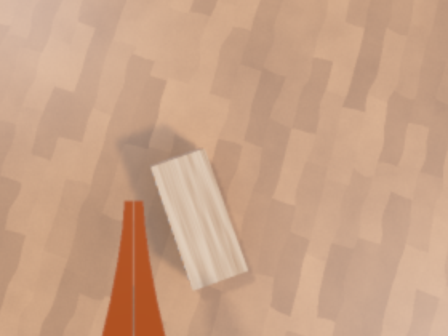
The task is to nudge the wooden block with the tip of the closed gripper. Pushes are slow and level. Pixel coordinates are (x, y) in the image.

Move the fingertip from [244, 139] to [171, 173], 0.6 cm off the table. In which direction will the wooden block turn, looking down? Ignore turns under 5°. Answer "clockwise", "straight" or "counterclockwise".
counterclockwise
